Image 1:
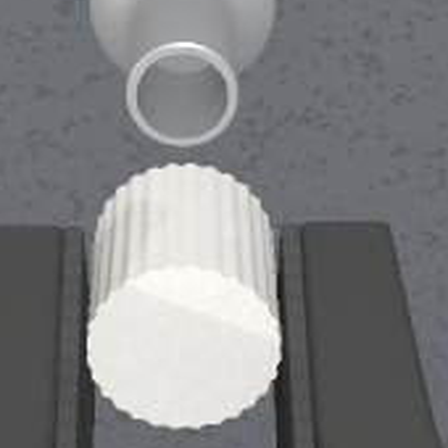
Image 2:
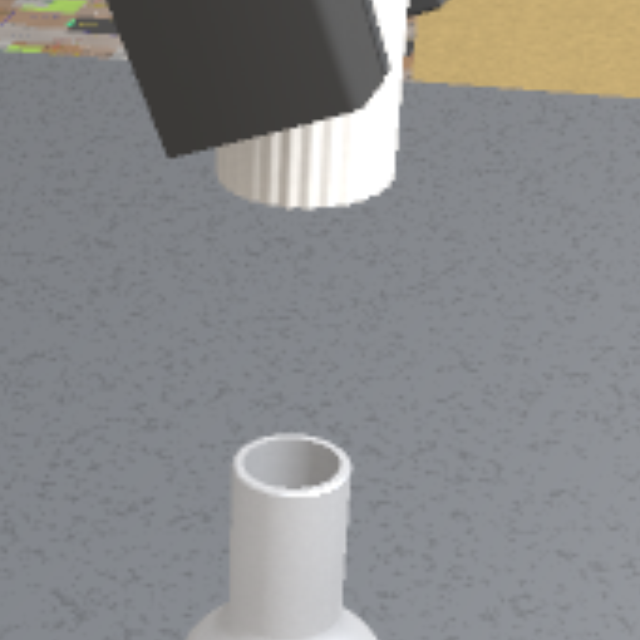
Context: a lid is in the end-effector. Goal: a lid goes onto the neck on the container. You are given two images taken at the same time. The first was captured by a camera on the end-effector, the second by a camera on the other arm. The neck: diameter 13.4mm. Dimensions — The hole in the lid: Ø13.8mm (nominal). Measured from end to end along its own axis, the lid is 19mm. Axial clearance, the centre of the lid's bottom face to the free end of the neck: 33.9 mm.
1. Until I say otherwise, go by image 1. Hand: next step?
It's lined up and straight, so guide it straight on.
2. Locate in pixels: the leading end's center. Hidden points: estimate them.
(183, 243)
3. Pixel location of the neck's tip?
(182, 97)
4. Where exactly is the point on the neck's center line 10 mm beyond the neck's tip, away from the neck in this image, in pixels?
(182, 135)
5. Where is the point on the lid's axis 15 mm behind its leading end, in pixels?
(183, 325)
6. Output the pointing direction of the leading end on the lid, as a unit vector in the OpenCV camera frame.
[-0.02, -0.61, 0.80]
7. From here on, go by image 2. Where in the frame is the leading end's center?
(304, 172)
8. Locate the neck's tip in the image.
(291, 463)
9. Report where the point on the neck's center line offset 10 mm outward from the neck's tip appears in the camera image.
(295, 383)
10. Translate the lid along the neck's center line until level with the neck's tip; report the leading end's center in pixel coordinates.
(291, 463)
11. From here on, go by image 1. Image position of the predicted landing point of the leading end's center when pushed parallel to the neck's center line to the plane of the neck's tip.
(183, 96)
